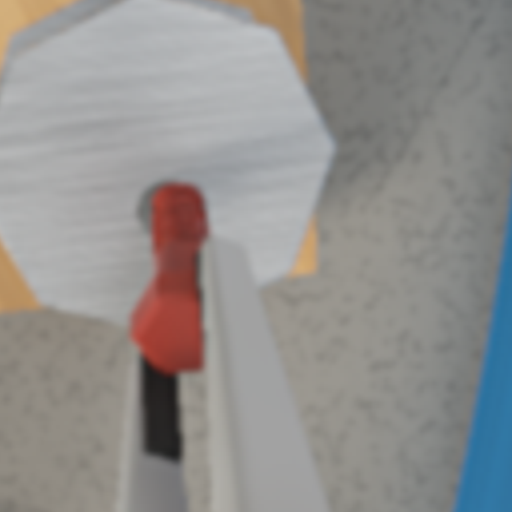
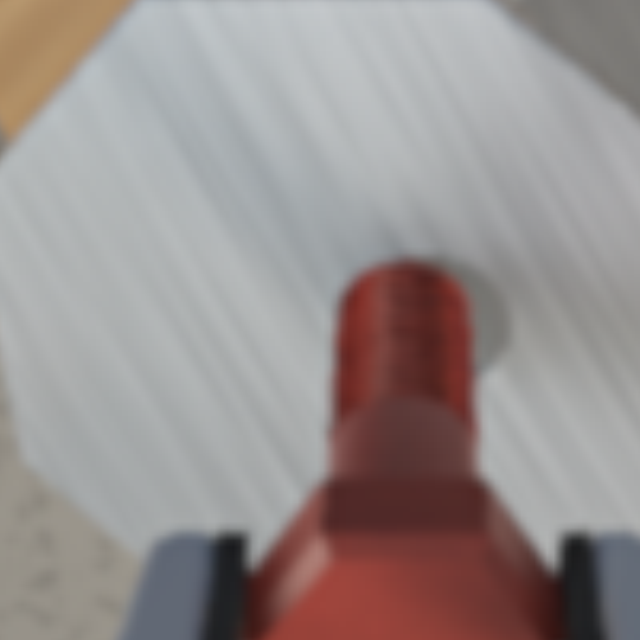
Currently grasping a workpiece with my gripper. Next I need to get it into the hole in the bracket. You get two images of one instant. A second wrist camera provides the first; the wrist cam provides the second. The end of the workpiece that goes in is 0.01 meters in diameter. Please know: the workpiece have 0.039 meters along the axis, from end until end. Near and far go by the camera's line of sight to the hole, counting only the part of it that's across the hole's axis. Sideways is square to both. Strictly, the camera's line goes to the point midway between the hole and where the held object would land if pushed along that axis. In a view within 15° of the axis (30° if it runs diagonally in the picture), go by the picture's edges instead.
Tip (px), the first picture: (178, 204)
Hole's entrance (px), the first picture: (167, 210)
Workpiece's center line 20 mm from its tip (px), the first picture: (184, 266)
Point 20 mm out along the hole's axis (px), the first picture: (185, 247)
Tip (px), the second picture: (403, 314)
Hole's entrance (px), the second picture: (435, 320)
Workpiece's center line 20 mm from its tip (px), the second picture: (403, 466)
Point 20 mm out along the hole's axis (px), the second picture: (359, 466)
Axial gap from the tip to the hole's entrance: 1.3 mm
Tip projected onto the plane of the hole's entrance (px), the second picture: (408, 305)
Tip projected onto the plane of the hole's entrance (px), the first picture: (177, 201)
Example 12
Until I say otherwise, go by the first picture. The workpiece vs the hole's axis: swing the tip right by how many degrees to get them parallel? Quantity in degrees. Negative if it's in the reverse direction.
-11.1
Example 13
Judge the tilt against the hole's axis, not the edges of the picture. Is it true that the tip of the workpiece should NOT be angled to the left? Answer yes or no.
no
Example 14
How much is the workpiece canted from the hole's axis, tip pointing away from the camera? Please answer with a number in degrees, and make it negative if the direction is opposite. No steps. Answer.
-10.1
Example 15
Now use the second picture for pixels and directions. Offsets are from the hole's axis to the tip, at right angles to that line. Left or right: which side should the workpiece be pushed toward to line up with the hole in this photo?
right
